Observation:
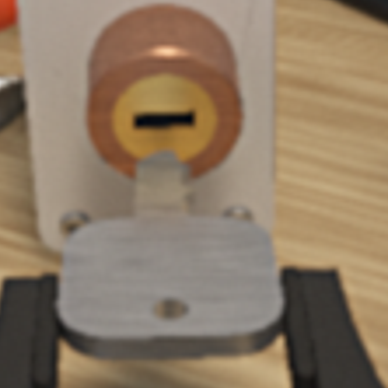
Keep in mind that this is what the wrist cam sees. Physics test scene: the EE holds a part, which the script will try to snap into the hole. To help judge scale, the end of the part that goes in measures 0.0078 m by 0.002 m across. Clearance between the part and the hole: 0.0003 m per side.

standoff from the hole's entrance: 3.0 mm
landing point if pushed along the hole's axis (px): [165, 145]
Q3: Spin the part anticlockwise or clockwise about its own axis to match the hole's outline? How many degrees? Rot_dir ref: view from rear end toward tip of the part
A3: 0°
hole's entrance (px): [164, 120]
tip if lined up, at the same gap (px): [165, 132]
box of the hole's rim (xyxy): [132, 110, 196, 129]
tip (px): [165, 157]
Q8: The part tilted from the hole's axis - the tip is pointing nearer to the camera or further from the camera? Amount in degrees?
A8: 5° further
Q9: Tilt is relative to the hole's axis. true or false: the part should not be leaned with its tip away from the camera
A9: true
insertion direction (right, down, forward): [0.05, -0.47, 0.88]
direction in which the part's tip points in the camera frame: [0.06, -0.39, 0.92]
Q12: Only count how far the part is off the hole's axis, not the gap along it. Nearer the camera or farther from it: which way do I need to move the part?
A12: Nearer the camera.
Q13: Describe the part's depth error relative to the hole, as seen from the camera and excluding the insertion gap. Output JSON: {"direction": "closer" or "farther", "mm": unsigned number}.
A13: {"direction": "farther", "mm": 4.0}
